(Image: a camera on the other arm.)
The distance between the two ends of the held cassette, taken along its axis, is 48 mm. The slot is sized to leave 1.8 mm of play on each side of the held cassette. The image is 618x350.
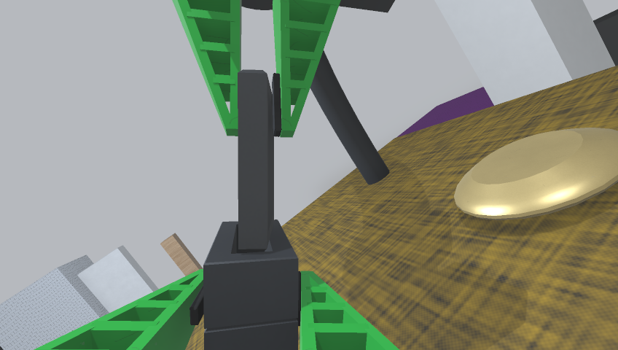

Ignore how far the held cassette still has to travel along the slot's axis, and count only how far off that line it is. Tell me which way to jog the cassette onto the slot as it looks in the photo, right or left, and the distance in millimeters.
Left, 3 millimeters

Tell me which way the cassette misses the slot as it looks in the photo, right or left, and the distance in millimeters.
Right, 3 millimeters

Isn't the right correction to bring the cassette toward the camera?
No

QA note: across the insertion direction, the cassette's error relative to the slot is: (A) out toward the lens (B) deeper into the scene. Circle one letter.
A

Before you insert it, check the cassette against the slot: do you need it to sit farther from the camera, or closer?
Farther
